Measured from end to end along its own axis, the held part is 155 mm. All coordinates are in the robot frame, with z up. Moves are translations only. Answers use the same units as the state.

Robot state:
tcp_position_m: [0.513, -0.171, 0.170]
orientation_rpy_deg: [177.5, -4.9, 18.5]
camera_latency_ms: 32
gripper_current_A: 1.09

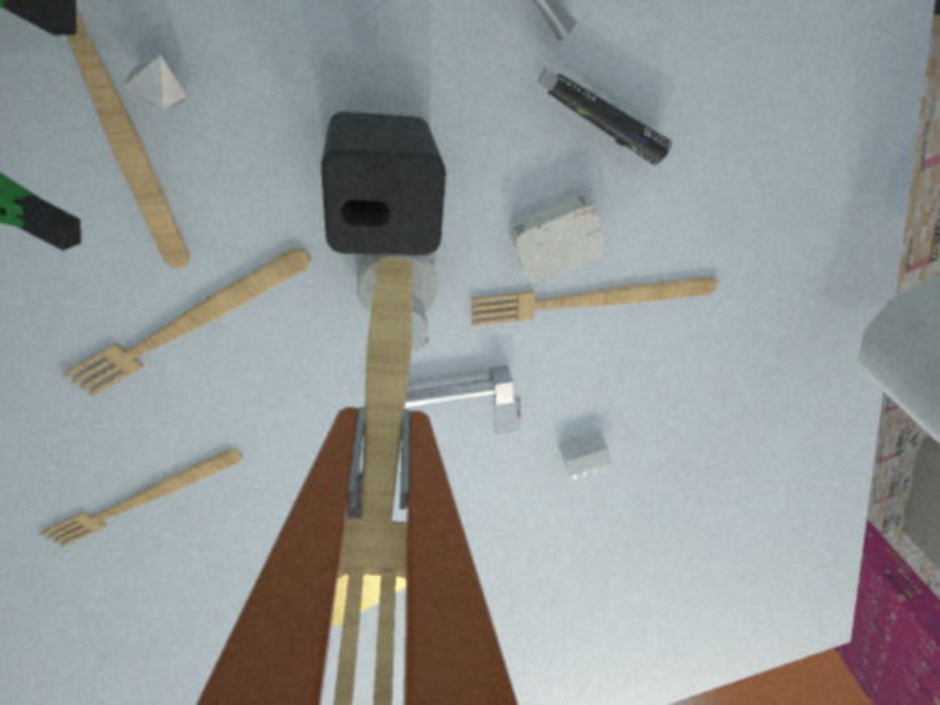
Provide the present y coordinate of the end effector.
-0.171 m
